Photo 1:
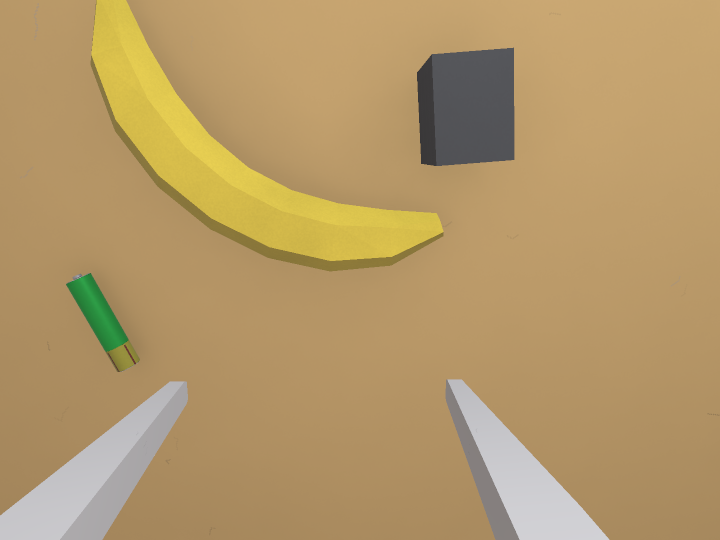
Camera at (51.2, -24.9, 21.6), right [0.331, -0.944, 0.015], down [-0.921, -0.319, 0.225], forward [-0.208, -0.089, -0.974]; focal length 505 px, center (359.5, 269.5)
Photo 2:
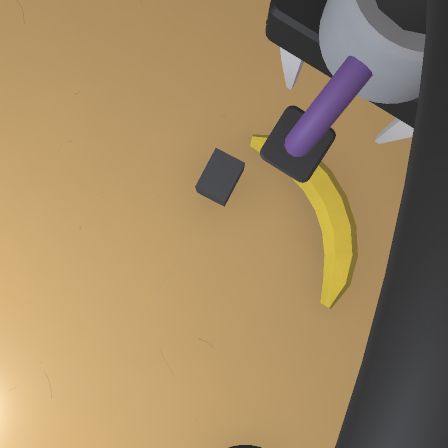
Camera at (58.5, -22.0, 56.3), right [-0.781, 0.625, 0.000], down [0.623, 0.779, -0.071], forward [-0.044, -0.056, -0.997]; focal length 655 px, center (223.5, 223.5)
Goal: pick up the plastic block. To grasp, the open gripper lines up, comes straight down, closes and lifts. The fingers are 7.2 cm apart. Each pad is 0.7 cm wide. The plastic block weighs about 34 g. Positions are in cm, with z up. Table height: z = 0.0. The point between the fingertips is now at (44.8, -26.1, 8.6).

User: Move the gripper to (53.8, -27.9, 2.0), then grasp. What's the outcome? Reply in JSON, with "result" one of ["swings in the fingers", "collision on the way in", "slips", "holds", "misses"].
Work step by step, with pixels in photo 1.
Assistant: Open fingertips: (354, 114) and (548, 114)
Their height above the table: 2.0 cm
Way in: clear.
The fingers overlap it by 1.9 cm from their tips.
Width at the pads: 2.6 cm
Once gripped, the pads press on it head-on.
Weight: about 34 g
Center of mass: (461, 112), 0.1 cm horizontally from the middle of where it's gripped
The pads can hold that.
Answer: {"result": "holds"}

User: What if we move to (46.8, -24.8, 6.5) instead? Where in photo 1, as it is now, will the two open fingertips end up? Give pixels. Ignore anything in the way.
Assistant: (184, 292) and (417, 291)

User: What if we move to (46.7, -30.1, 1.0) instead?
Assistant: (348, 298) and (517, 297)

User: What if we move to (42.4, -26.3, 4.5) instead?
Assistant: (211, 399) and (407, 398)

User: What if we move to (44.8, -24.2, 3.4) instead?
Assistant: (183, 312) and (375, 311)
